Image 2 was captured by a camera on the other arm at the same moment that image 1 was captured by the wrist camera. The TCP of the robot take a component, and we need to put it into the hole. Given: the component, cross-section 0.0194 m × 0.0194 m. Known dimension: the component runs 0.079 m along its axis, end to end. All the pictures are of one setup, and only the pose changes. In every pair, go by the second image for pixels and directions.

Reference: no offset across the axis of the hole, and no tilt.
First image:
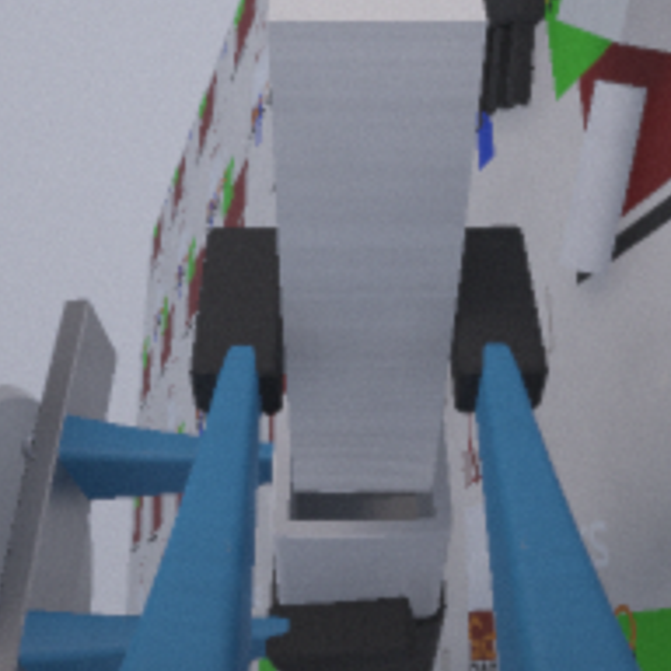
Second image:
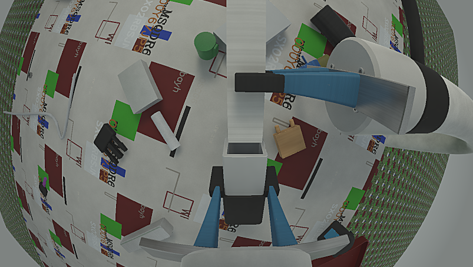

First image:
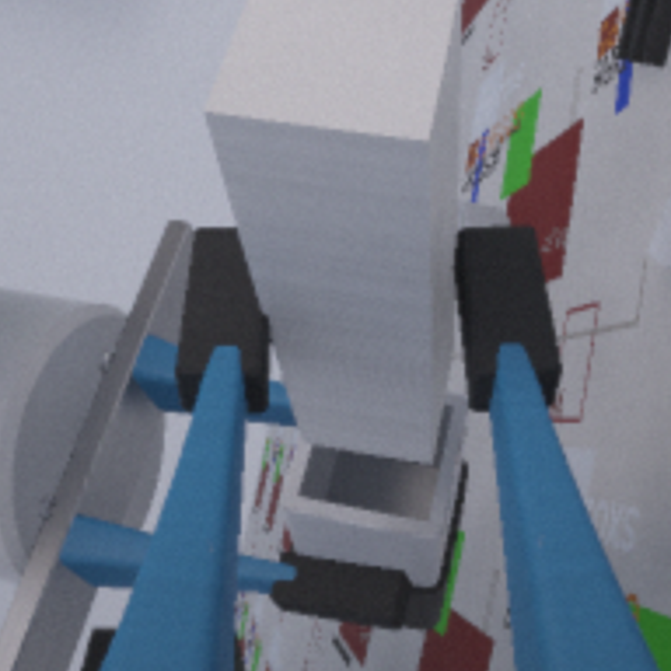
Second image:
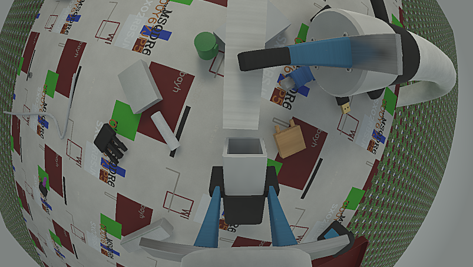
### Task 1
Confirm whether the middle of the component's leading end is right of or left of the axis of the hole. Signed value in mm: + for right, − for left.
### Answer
-2.9

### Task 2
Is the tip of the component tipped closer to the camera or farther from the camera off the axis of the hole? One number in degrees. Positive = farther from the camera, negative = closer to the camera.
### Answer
1

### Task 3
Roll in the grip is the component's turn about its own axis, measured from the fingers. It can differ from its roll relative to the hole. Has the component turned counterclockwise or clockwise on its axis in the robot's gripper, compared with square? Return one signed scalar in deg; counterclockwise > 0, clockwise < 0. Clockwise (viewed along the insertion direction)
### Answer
-13

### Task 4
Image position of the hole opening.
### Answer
[244, 145]

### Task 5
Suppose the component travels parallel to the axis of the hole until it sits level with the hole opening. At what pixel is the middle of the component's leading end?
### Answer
[239, 145]

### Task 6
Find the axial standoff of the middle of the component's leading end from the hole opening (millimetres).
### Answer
15.5 mm

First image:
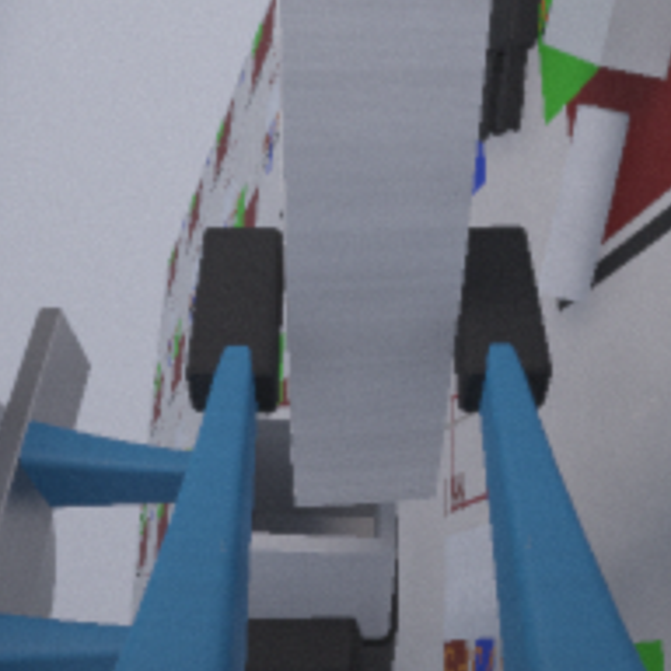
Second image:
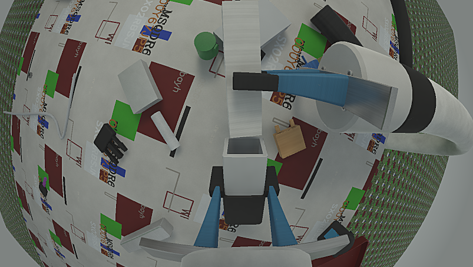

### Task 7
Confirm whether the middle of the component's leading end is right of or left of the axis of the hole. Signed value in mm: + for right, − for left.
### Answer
-0.5

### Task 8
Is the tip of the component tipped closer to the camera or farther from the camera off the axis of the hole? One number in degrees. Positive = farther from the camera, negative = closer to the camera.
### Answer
0

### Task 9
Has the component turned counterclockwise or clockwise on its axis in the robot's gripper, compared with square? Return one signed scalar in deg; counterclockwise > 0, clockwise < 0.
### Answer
4

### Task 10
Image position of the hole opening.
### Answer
[244, 145]

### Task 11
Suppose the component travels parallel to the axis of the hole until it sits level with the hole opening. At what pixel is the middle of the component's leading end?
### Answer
[243, 140]

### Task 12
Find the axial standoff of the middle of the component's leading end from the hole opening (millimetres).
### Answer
7.3 mm

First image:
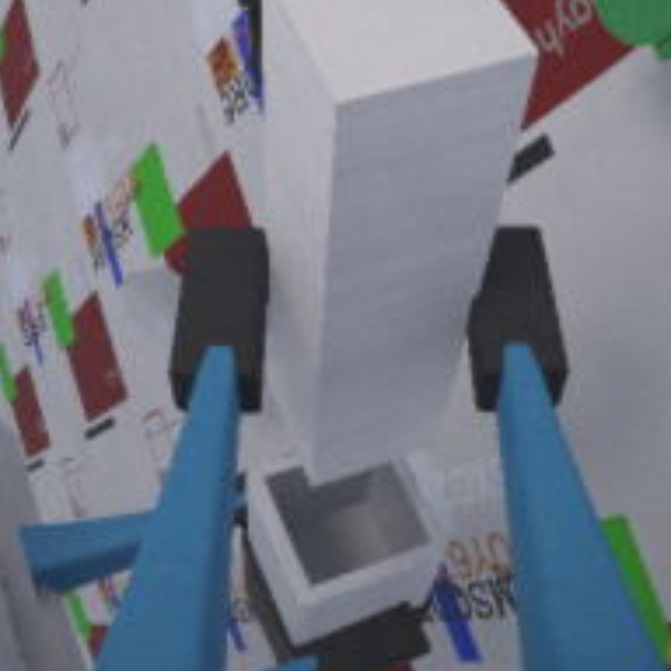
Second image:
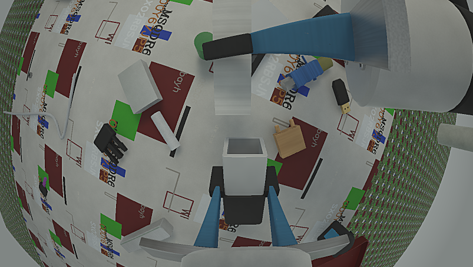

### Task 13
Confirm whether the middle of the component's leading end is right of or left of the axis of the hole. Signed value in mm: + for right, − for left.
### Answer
-6.7

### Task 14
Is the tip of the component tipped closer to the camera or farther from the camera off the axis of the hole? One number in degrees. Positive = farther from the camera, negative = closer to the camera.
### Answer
1

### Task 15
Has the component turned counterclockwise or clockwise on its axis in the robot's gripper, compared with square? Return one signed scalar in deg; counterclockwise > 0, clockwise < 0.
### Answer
21

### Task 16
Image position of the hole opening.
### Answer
[244, 145]

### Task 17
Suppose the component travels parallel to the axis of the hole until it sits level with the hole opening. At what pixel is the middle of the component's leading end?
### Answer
[234, 144]

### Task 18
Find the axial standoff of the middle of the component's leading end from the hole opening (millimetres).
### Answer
23.1 mm
